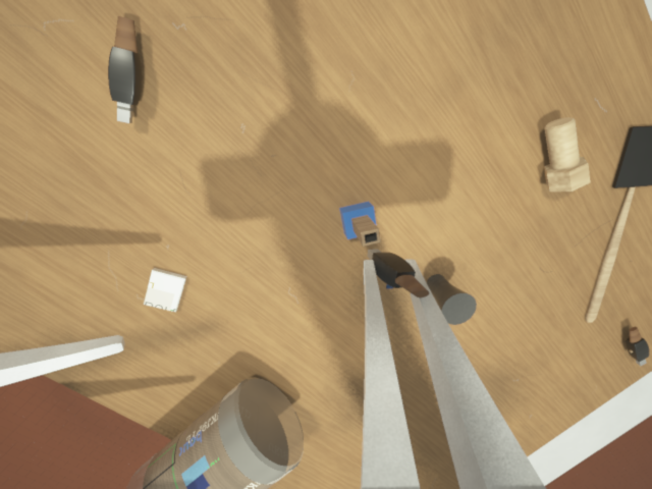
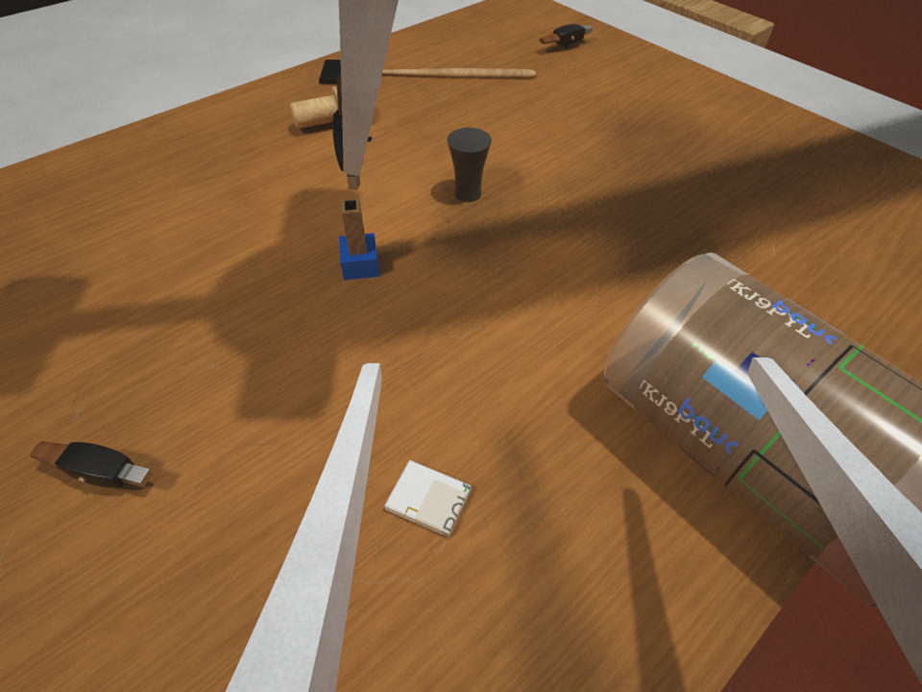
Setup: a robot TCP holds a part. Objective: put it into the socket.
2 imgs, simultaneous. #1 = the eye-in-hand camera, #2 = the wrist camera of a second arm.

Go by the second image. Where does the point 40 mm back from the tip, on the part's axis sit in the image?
[342, 90]
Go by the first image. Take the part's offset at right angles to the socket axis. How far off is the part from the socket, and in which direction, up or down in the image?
3.7 mm down
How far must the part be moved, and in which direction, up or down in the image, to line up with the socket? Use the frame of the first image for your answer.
3.7 mm up
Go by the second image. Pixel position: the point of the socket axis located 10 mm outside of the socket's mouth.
[347, 186]
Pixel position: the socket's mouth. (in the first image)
[370, 237]
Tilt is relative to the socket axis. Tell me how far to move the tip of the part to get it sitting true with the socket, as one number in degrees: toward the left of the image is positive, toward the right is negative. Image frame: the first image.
-11°
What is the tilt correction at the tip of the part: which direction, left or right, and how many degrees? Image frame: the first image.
Right, 11°
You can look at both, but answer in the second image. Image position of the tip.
[354, 186]
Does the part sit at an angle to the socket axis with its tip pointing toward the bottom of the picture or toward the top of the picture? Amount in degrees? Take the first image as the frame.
down, 1 degree
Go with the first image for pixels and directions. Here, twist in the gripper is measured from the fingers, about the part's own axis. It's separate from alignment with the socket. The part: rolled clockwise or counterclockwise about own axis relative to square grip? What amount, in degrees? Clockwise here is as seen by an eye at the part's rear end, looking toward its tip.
clockwise, 6 degrees
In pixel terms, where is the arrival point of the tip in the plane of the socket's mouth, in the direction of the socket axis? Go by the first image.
[366, 244]
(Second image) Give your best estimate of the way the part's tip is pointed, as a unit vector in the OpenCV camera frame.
[0.00, 0.77, 0.64]
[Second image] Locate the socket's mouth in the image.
[350, 205]
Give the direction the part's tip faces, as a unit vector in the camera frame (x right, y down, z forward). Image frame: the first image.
[-0.33, -0.35, 0.88]
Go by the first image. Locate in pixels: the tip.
[372, 252]
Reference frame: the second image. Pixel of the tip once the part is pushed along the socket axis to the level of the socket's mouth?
[358, 208]
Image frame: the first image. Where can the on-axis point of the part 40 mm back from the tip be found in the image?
[415, 288]
